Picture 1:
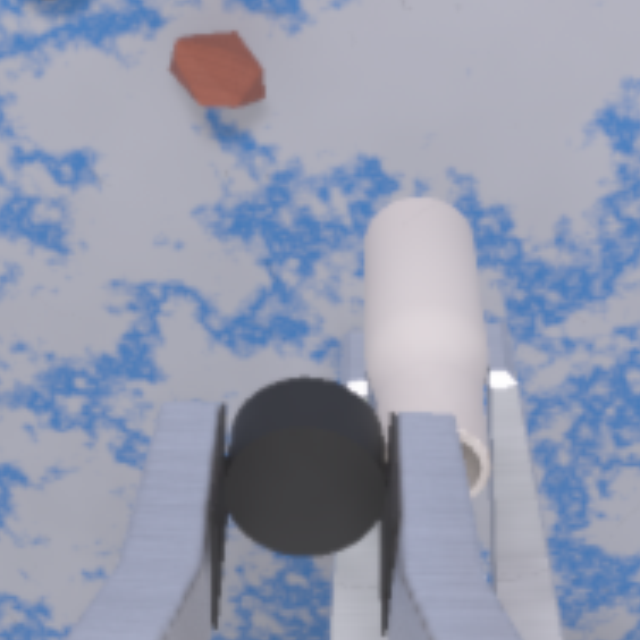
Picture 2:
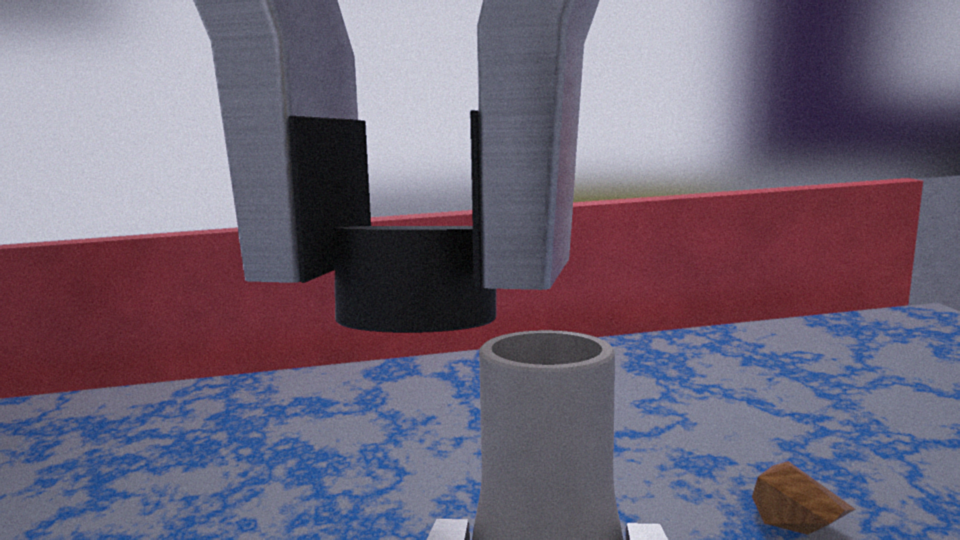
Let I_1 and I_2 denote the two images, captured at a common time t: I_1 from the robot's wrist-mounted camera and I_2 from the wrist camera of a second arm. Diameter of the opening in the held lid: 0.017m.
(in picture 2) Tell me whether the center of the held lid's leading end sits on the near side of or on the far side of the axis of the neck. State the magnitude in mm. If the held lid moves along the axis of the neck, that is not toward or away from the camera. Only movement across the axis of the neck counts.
Far side, 10 mm

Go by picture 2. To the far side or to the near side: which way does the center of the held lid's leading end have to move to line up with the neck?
Near side

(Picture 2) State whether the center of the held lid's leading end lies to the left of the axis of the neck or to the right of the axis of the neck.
Left

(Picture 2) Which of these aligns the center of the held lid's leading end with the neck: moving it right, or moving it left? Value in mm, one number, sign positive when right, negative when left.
16

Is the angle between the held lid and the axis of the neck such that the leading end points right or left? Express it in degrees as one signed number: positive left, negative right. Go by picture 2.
1

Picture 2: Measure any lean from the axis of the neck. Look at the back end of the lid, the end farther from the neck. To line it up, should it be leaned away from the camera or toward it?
Toward it

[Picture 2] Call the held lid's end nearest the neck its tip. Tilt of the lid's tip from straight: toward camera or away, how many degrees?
Toward, 5°

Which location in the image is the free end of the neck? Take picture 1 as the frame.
[434, 470]

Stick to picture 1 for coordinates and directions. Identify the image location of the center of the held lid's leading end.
[307, 440]

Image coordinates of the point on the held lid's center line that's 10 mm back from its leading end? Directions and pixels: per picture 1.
[305, 484]

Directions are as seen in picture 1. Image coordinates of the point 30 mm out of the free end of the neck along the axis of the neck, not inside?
[445, 628]

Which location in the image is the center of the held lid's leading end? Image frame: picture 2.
[416, 319]

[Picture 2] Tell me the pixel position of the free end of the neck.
[546, 347]

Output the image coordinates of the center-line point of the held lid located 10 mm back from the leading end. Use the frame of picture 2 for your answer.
[416, 243]

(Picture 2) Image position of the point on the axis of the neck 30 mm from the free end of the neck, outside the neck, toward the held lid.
[545, 88]

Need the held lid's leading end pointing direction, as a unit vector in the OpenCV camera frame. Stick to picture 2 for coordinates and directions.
[0.00, 1.00, 0.08]

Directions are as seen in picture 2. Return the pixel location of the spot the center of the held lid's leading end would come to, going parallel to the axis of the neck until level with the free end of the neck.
[417, 329]

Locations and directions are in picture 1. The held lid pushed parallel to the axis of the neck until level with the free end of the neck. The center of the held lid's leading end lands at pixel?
[307, 434]

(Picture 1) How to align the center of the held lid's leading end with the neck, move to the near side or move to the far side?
Far side

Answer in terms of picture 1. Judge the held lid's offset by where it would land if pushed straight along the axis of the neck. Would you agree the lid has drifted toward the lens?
Yes
